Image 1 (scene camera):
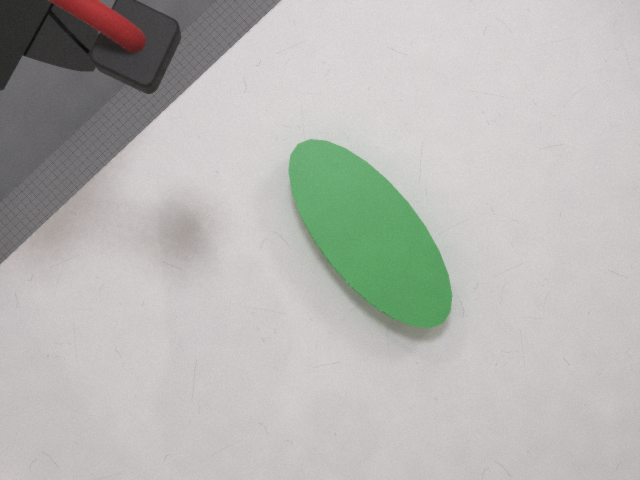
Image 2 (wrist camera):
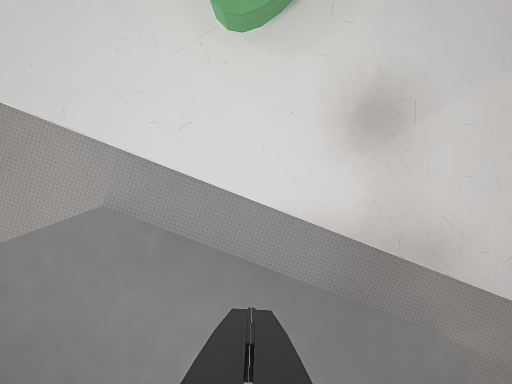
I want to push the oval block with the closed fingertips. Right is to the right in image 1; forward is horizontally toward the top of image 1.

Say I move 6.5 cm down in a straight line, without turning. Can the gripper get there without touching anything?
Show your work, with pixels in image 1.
Path of the gripper's tip: [89, 57] to [111, 80]
Height above the table: 11.9 cm to 5.4 cm
Nothing is in the way.
Answer: Yes.
